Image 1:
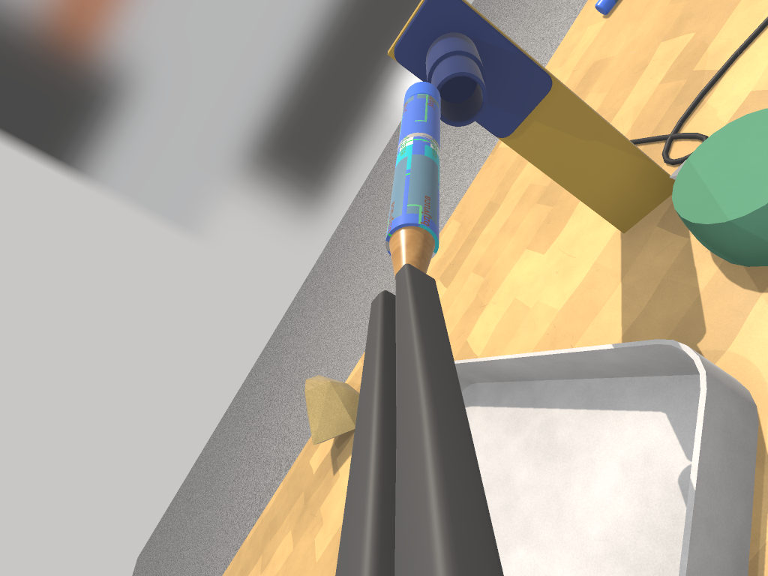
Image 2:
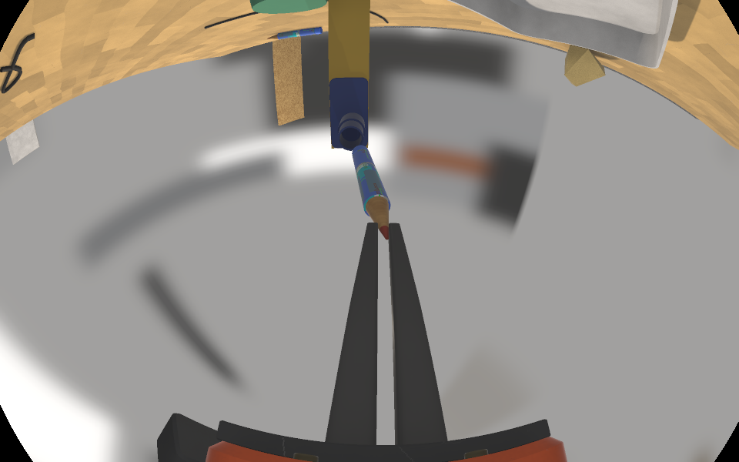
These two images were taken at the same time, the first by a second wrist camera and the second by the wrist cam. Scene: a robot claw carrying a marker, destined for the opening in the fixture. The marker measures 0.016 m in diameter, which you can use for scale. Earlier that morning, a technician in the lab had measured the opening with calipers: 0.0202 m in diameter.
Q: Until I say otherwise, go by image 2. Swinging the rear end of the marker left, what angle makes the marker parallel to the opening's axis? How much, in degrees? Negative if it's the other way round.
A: +5
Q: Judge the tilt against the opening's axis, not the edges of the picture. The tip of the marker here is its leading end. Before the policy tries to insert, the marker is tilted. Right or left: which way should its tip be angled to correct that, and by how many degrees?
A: Right, 5 degrees
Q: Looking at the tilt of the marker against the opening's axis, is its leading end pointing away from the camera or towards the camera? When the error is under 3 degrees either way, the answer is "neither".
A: neither
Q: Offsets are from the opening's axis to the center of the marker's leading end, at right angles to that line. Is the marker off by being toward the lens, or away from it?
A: Away from the lens, 13.6 mm.
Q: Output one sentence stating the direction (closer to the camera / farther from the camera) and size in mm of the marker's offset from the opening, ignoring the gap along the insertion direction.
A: The marker is 13.6 mm farther from the camera.
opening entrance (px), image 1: (460, 100)
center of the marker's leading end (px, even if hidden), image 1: (422, 98)
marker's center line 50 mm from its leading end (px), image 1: (418, 155)
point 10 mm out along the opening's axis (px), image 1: (461, 108)
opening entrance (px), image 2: (350, 138)
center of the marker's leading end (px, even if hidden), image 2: (360, 153)
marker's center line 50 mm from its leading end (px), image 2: (366, 172)
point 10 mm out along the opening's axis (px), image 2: (350, 141)
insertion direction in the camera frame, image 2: [-0.05, -0.58, 0.81]
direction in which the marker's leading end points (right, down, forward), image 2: [-0.14, -0.56, 0.81]
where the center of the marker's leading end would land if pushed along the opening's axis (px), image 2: (360, 152)
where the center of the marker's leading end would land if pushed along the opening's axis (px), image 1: (422, 98)
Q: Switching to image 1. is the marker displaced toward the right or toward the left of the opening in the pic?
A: toward the left
